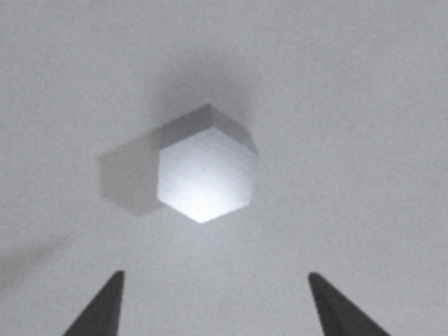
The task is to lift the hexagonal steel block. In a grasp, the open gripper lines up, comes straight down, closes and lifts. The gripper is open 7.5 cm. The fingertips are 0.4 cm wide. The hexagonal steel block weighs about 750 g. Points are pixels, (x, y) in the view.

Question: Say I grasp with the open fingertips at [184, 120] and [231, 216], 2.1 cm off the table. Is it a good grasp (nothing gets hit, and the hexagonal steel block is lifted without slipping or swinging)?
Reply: Yes
